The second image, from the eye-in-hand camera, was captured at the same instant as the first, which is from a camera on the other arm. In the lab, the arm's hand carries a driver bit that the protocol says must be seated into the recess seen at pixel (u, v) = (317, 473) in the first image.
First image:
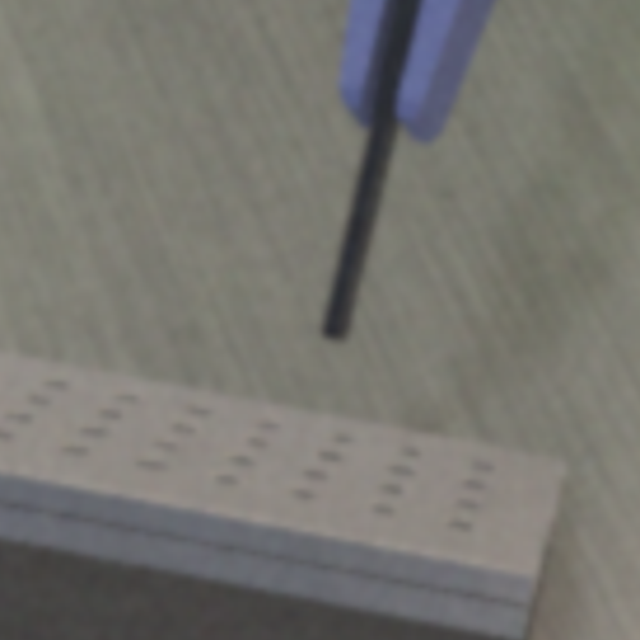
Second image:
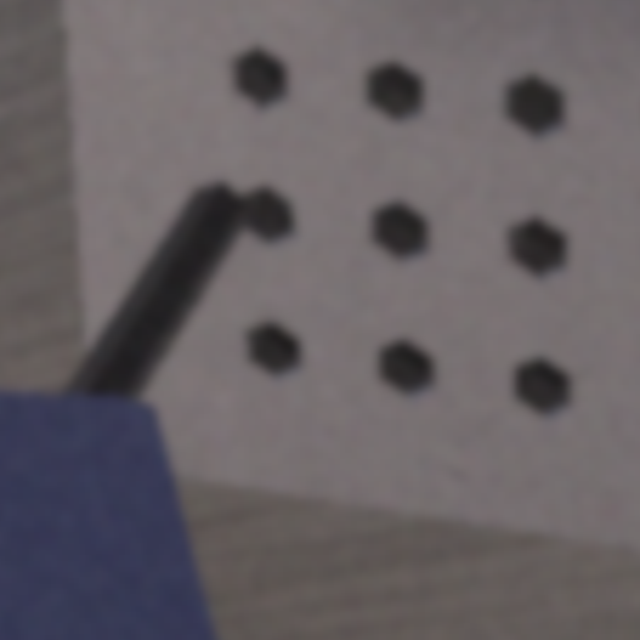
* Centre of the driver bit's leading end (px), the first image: (332, 337)
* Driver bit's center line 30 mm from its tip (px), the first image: (394, 81)
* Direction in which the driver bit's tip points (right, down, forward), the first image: [-0.25, 0.86, 0.44]
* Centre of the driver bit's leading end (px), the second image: (221, 205)
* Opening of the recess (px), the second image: (394, 93)
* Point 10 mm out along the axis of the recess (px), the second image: (347, 157)
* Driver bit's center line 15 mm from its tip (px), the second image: (132, 346)
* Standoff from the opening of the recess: 18 mm
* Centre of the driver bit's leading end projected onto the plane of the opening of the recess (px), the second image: (315, 85)
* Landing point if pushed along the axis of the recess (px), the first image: (311, 484)

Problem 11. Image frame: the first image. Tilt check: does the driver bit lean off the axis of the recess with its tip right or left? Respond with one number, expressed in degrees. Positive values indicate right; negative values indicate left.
-5

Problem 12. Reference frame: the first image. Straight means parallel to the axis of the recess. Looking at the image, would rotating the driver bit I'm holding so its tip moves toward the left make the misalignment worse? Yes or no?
Yes

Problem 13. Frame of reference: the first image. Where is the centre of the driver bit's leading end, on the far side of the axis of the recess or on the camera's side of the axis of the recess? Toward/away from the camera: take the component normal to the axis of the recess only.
Camera's side

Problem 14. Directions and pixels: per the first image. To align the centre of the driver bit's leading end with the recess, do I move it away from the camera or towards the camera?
Away

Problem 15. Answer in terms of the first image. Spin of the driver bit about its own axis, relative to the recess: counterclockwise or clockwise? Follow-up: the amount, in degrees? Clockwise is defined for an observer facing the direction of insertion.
Clockwise, 9°

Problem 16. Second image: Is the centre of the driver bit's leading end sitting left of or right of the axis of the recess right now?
Left
